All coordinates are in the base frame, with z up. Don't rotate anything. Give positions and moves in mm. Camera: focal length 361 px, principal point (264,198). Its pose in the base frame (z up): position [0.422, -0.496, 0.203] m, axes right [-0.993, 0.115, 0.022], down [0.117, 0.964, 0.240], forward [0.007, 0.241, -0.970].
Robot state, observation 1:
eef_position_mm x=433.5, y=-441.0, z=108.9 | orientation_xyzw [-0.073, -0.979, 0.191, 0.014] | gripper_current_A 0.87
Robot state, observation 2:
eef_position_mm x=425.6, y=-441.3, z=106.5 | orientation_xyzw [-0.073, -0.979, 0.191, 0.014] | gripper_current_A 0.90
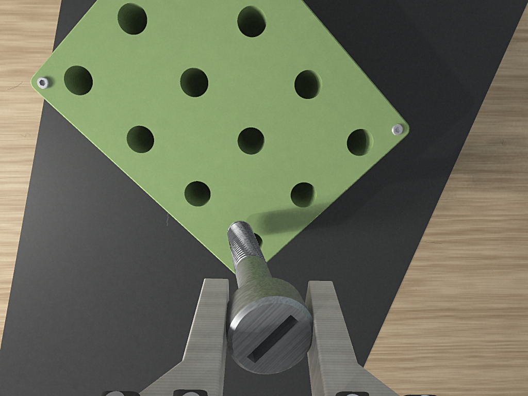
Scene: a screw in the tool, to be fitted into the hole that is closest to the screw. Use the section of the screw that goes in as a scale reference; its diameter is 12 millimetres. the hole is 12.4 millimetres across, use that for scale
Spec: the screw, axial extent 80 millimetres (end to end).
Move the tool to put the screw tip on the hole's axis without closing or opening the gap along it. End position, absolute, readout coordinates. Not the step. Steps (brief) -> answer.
Now at x=425.6, y=-441.3, z=106.5
Move by x=-3.7, y=9.0, z=0.0
x: 425.6 - 3.7 = 421.9
y: -441.3 + 9.0 = -432.3
z: 106.5 + 0.0 = 106.5
Answer: x=421.9, y=-432.3, z=106.5
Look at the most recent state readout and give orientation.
[-0.073, -0.979, 0.191, 0.014]
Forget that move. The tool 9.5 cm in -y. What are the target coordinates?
x=425.6, y=-536.3, z=106.5
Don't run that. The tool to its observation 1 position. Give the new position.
x=433.5, y=-441.0, z=108.9
